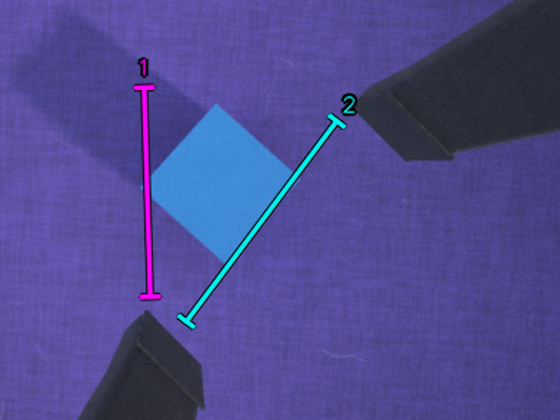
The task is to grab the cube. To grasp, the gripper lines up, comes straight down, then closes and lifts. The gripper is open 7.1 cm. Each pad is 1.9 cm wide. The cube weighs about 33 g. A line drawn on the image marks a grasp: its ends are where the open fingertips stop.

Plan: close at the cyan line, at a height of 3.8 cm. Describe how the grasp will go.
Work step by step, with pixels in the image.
Open fingertips: (186, 321) and (336, 121)
Way in: clear.
Between the pads: nothing. They close 0.5 cm short of it.
Answer: The fingers miss it, and close on air.
